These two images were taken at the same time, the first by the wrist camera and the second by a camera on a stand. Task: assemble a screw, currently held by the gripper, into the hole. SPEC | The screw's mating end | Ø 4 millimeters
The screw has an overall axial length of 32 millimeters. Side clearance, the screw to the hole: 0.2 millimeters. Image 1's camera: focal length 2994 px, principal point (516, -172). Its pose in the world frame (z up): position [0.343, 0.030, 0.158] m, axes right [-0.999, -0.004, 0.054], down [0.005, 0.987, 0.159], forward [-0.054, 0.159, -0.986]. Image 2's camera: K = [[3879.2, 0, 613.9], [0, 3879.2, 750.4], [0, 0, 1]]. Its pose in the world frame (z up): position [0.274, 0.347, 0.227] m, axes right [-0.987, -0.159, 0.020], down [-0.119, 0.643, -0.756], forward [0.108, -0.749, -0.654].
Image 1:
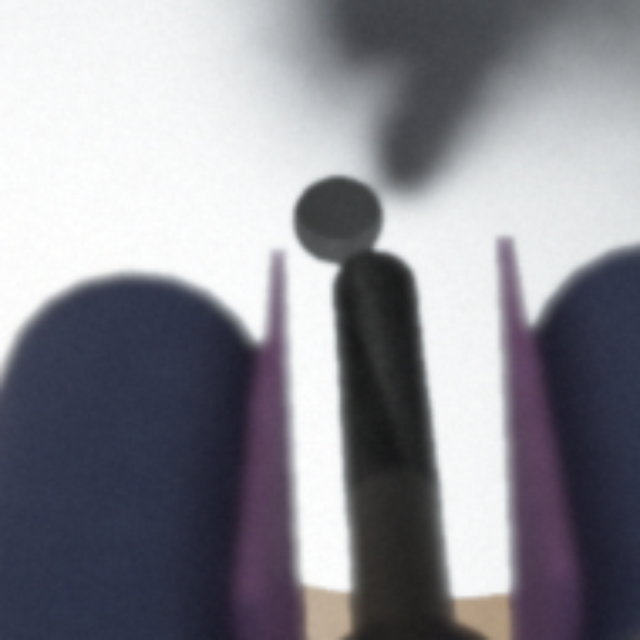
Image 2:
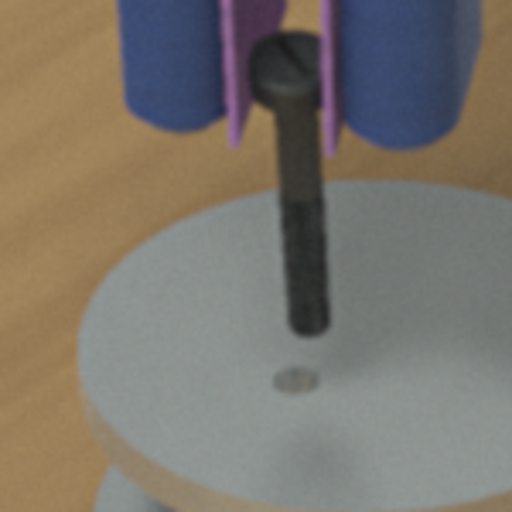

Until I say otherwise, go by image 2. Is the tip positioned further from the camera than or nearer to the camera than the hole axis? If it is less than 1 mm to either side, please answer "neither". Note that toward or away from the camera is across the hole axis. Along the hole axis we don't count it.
nearer
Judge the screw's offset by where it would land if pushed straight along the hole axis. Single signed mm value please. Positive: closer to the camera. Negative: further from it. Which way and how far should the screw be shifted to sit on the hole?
-1.2
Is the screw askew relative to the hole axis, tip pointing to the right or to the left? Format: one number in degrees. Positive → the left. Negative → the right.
-1
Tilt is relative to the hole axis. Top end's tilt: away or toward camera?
toward
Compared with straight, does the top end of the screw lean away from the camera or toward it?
toward
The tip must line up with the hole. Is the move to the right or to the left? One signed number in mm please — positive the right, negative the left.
-1.4
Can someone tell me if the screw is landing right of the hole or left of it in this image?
It's landing right of it.
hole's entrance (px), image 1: (337, 220)
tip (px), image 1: (374, 285)
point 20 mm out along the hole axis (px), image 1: (335, 366)
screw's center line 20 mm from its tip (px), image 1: (397, 556)
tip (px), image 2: (309, 323)
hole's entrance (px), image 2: (296, 380)
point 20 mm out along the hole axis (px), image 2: (288, 190)
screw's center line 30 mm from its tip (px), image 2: (293, 73)
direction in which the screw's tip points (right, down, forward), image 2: [-0.02, 0.59, 0.80]
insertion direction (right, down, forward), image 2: [-0.02, 0.76, 0.65]
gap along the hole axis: 7.0 mm
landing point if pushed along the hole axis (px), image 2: (312, 388)
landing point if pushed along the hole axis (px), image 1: (373, 238)
